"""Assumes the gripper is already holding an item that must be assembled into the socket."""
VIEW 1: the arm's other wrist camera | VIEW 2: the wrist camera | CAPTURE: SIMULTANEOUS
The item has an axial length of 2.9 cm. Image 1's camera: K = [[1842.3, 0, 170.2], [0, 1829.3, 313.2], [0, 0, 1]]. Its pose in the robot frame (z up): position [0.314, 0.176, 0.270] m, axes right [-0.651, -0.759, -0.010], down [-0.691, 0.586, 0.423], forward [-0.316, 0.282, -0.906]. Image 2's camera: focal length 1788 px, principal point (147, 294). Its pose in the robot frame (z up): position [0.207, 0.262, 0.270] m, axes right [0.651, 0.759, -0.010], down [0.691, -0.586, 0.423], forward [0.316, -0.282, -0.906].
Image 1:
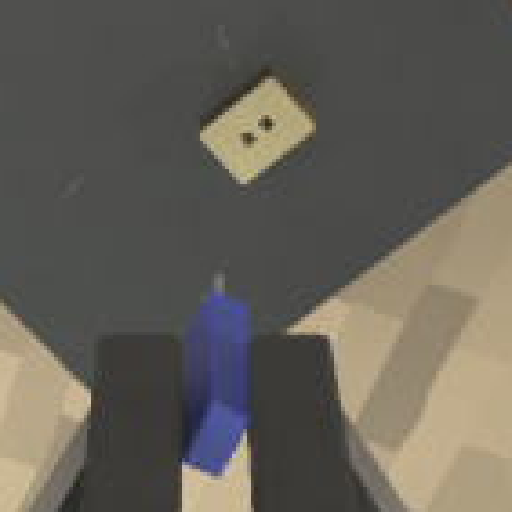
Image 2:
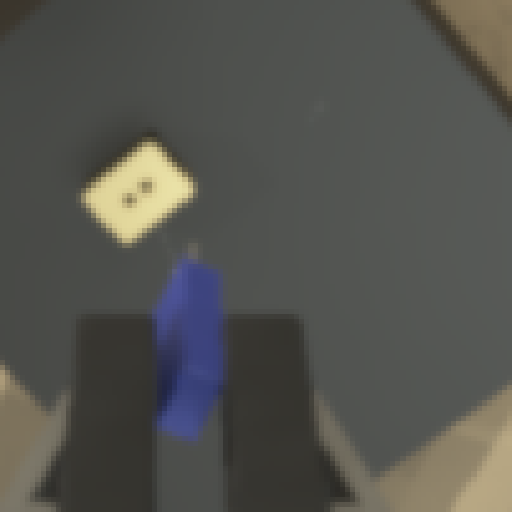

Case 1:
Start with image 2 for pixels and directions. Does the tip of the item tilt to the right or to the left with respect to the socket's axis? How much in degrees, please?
0.0°
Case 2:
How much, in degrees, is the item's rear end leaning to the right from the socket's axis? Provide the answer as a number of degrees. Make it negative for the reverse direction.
0.0
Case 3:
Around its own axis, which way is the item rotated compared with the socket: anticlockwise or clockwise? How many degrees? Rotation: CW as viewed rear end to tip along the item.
Can't tell exactly from this view: somewhere between 2.0° anticlockwise and 31.0° anticlockwise. I'd look again from closer, or from another side.
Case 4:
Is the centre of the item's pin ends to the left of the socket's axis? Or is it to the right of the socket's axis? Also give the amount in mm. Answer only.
right, 4.9 mm
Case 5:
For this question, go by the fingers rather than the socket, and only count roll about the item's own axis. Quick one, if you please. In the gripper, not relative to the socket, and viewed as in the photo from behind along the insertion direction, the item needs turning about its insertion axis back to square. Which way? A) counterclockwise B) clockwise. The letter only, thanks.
A
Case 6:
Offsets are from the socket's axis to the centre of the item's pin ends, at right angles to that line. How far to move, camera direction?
5.2 mm away from the camera.
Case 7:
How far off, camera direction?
5.2 mm too close to the camera.
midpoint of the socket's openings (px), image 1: (256, 131)
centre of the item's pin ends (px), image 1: (212, 289)
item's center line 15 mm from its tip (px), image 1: (213, 362)
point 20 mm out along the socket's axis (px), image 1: (263, 201)
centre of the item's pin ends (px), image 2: (186, 257)
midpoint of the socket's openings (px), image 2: (138, 193)
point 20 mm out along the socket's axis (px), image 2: (135, 268)
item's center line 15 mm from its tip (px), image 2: (187, 327)
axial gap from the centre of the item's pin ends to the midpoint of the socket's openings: 29.1 mm
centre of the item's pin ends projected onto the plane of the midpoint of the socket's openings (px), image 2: (183, 149)
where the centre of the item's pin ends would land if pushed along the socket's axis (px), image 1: (209, 177)
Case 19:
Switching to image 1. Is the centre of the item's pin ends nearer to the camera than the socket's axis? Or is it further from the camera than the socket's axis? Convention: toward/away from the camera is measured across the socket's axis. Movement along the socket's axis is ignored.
further
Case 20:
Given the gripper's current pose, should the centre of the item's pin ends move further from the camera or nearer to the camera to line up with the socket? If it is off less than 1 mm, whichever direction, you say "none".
nearer
